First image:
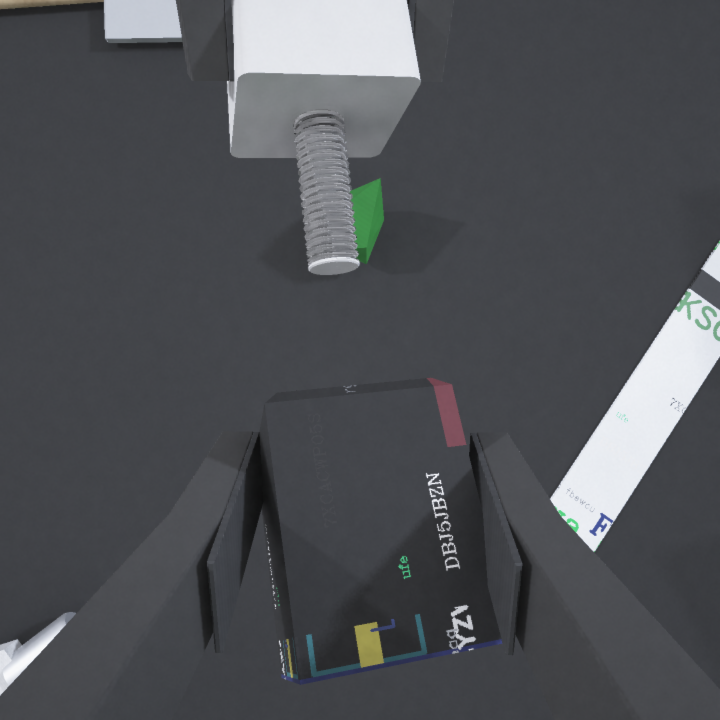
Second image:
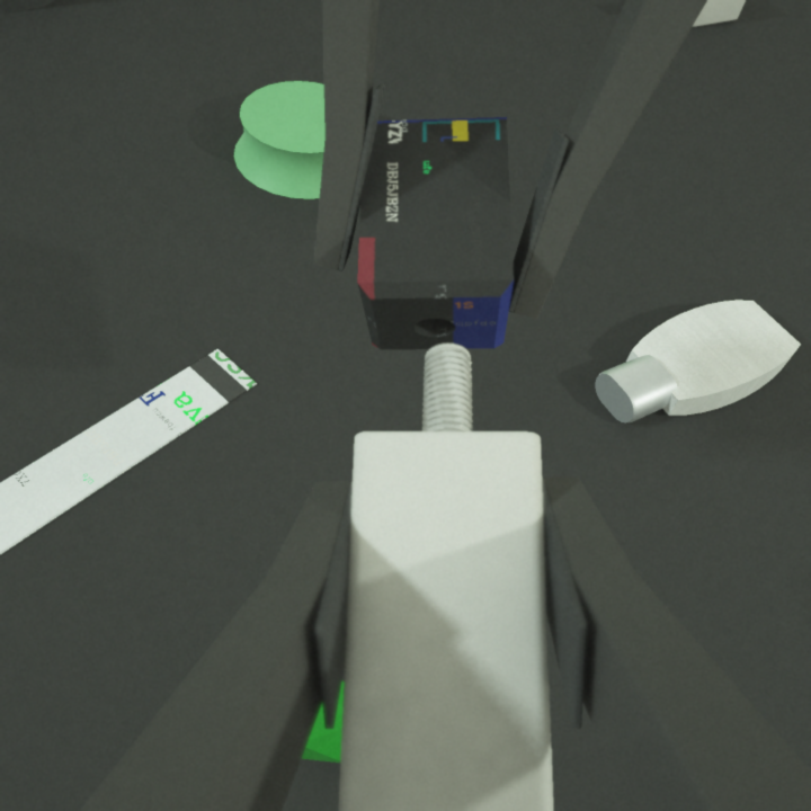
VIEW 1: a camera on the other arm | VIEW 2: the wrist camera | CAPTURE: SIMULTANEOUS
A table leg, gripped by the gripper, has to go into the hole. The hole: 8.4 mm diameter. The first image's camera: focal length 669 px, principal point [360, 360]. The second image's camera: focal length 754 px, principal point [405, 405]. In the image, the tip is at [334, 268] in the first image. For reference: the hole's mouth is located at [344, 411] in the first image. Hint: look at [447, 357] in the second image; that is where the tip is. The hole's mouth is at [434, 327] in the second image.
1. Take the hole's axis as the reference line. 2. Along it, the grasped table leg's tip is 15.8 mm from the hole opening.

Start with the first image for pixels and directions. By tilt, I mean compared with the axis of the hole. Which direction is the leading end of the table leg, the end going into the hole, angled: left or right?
left

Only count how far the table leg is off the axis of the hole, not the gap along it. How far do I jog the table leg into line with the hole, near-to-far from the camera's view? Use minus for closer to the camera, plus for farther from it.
+21.0 mm

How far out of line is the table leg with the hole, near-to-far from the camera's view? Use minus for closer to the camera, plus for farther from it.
-21.0 mm

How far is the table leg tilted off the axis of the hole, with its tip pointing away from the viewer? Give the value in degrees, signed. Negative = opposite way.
14

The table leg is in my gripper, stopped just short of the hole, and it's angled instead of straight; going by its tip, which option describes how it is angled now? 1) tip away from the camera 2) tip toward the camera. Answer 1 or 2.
1

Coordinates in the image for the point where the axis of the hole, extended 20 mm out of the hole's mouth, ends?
[326, 307]

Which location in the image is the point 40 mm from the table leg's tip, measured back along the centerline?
[307, 20]

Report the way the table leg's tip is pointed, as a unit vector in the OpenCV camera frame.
[0.11, 0.99, -0.12]

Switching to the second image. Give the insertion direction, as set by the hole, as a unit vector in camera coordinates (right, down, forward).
[0.01, -0.94, 0.34]

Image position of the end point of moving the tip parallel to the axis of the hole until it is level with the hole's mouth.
[447, 275]

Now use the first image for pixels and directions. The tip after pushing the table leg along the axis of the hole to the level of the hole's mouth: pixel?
[351, 365]

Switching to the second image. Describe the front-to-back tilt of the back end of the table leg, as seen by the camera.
Leaning toward the camera
